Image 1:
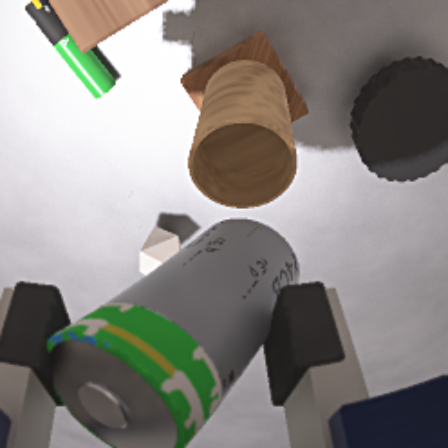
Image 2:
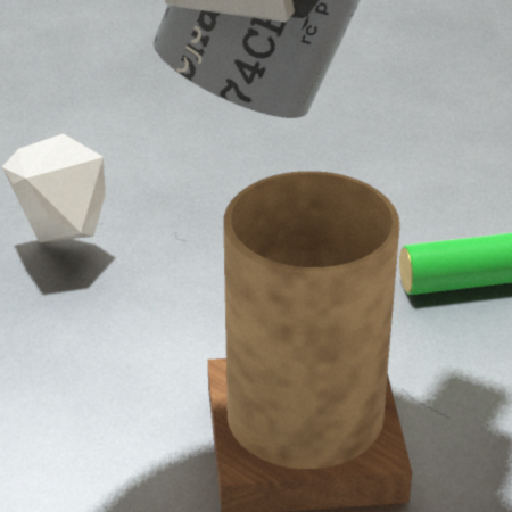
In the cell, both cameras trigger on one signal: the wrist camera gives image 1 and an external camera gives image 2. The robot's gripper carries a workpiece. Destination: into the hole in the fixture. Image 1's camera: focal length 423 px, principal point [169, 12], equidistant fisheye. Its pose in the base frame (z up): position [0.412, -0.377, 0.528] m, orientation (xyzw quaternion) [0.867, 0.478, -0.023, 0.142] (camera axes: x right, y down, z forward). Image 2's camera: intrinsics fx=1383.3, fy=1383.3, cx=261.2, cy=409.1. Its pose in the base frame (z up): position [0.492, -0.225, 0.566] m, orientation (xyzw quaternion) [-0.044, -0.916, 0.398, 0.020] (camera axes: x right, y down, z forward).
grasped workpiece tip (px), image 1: [245, 267]
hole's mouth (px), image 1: [242, 167]
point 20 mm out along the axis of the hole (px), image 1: [239, 216]
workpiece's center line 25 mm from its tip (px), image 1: [192, 324]
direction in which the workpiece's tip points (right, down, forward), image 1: [0.53, 0.06, 0.85]
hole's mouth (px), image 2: [311, 218]
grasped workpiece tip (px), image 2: [230, 78]
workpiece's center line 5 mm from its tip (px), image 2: [243, 48]
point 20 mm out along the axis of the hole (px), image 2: [315, 111]
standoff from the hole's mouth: 23.5 mm
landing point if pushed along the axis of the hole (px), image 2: [232, 205]
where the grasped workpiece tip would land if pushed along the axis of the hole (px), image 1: [248, 206]

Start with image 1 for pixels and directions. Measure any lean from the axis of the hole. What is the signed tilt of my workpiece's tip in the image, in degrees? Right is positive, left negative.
21°

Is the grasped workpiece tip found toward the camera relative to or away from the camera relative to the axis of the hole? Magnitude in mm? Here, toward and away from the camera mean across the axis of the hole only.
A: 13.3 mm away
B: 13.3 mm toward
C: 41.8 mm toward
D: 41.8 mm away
A

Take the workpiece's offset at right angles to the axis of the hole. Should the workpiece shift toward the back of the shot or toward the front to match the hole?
Toward the front

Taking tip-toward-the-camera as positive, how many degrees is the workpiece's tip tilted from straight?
-17 degrees

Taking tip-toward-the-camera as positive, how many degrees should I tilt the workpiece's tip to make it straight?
17 degrees

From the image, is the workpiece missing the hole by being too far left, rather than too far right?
No

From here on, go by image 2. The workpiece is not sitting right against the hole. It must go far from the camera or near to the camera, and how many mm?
Near to the camera, by 3.6 mm.
